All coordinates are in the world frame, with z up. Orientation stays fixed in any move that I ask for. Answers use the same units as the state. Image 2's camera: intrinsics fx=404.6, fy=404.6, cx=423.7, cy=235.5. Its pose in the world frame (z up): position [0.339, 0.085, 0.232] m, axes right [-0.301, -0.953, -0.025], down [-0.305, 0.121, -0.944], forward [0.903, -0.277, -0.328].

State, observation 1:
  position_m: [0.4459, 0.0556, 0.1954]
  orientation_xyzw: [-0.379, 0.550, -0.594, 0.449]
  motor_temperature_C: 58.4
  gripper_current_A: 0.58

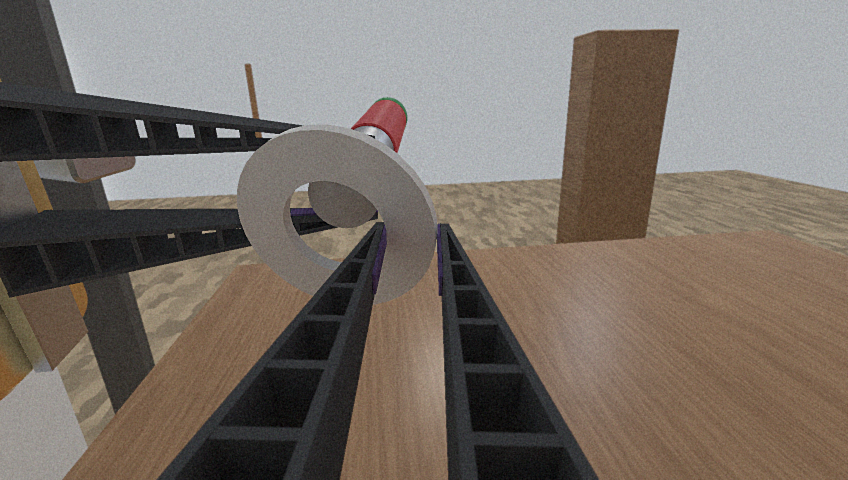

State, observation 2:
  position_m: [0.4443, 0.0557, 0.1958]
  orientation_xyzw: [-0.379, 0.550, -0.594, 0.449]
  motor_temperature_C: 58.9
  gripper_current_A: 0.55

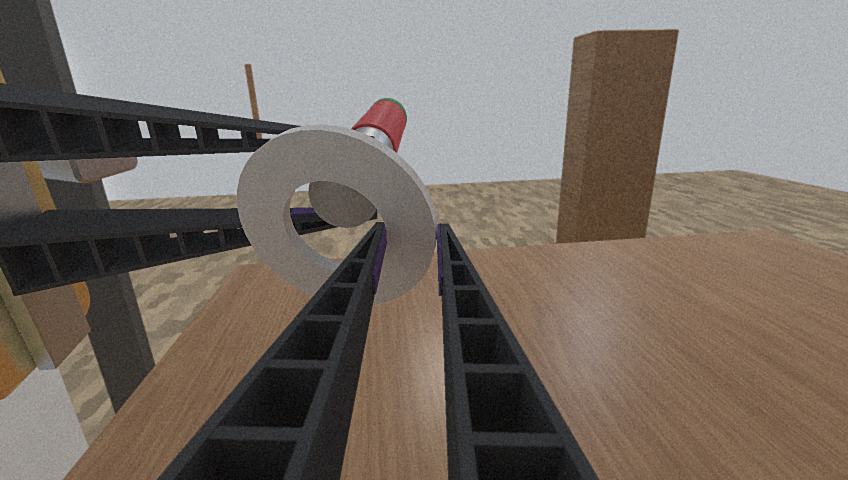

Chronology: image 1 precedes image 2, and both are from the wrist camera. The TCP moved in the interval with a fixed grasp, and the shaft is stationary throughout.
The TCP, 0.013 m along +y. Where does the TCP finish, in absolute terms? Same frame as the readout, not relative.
[0.4443, 0.0687, 0.1958]
